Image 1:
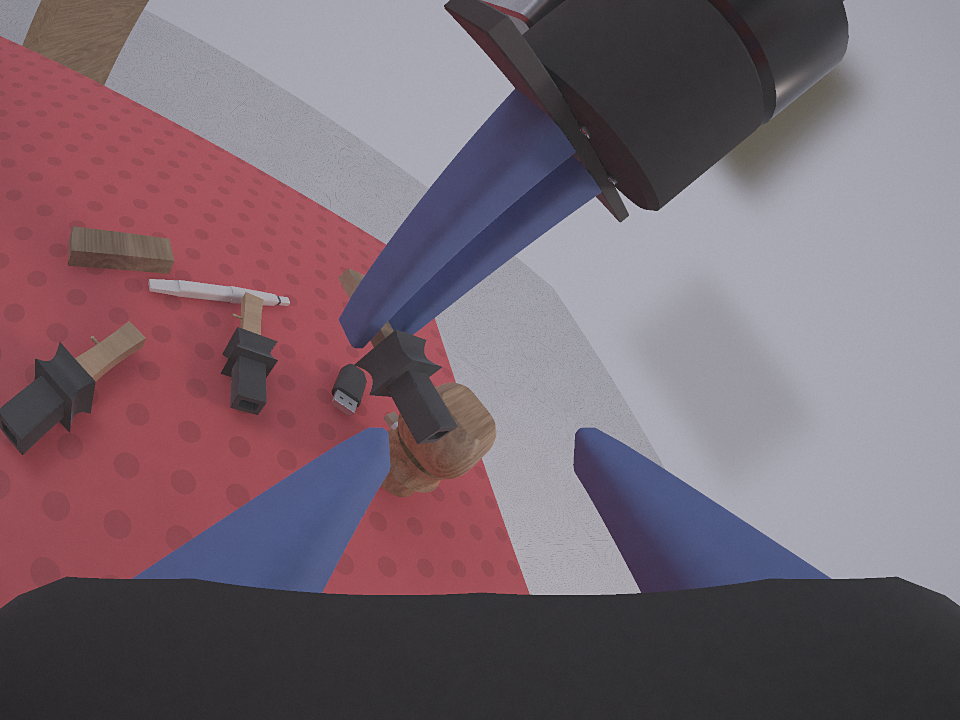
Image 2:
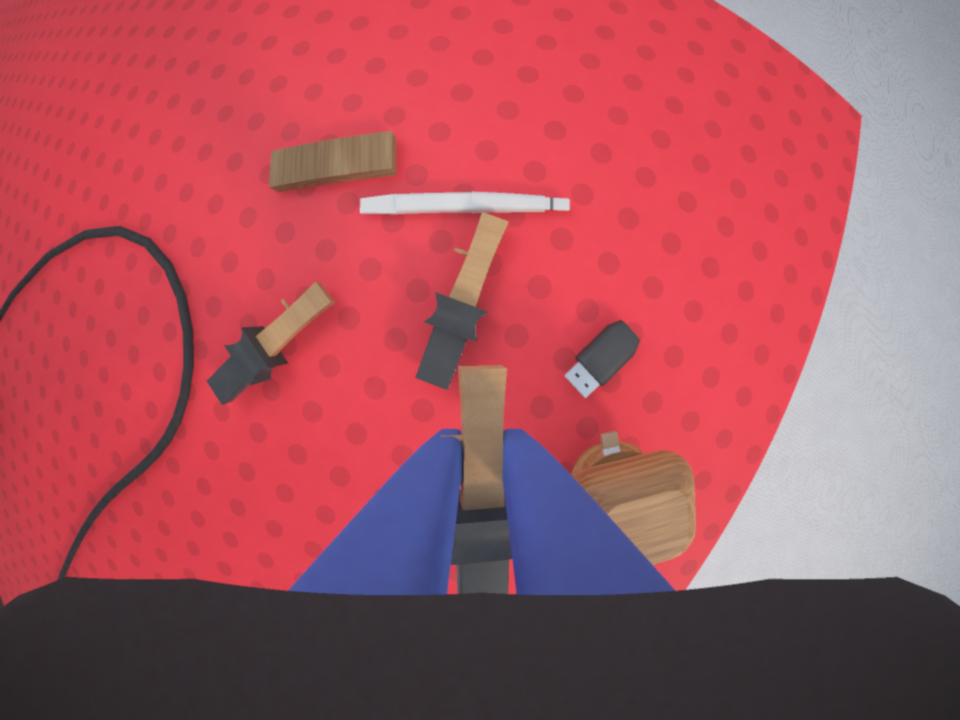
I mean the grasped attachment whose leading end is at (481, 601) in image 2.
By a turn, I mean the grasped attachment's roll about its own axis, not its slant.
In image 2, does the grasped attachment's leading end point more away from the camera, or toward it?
Away

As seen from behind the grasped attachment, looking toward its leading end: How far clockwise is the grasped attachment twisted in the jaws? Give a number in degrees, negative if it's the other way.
-10
